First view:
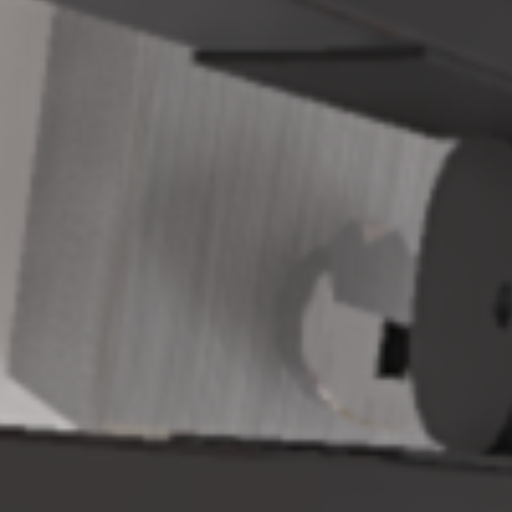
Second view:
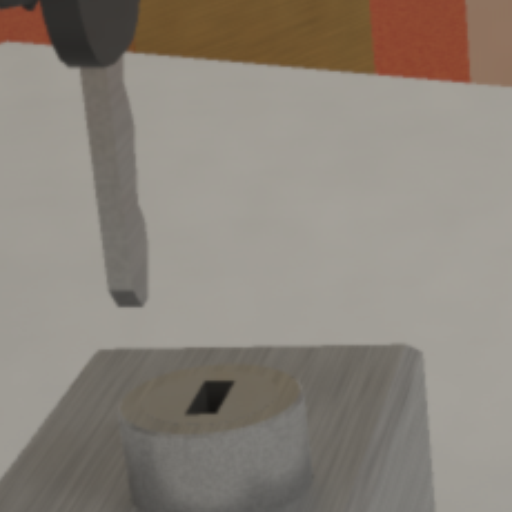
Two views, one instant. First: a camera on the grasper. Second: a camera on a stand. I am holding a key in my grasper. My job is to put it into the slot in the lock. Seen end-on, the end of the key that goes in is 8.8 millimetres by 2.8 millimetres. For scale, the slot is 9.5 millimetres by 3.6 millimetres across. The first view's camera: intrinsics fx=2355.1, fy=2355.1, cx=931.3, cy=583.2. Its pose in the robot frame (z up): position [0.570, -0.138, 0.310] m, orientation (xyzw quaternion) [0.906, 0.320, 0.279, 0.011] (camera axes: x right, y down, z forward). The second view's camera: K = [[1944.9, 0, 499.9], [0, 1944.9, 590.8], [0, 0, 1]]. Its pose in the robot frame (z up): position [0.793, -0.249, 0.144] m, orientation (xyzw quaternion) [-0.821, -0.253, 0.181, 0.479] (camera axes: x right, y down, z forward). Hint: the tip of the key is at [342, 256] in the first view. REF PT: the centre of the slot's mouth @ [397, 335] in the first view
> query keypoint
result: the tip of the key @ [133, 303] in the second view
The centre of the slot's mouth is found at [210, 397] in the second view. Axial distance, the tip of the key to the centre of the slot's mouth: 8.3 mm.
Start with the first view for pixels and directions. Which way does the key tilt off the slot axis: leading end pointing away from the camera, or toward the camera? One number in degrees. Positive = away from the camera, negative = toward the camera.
-2
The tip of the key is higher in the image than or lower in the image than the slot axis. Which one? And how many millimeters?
6 mm higher
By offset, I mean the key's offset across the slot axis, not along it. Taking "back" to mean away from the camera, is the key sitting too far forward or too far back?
too far forward
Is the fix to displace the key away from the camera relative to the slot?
Yes
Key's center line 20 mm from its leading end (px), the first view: [408, 275]
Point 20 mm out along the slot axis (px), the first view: [458, 357]
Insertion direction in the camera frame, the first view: [-0.50, -0.20, 0.84]
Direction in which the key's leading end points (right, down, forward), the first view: [-0.52, -0.20, 0.83]
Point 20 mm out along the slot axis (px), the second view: [186, 220]
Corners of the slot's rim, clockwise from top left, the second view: [204, 381], [235, 380], [216, 414], [184, 415]
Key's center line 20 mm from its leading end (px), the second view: [111, 125]
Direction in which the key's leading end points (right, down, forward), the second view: [0.03, 0.88, 0.48]
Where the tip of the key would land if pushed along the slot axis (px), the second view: [143, 372]
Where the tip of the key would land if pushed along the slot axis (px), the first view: [320, 250]
